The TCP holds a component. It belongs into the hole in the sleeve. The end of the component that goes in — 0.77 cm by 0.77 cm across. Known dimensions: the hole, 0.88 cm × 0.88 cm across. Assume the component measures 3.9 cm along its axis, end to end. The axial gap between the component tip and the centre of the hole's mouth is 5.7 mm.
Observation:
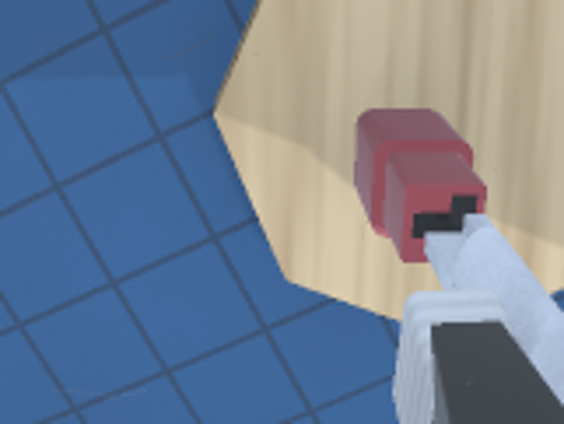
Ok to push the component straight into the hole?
Yes. It's lined up and straight, so slide it straight in.

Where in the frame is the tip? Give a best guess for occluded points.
(453, 241)

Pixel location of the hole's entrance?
(444, 224)

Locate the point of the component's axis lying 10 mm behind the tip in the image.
(472, 273)

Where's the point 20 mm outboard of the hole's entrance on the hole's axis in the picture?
(482, 286)

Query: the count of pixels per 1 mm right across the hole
7.1

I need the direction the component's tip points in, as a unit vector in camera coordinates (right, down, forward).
[-0.04, -0.27, 0.96]

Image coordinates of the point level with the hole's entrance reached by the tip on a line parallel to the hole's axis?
(443, 225)

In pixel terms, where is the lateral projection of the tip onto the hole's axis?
(453, 240)
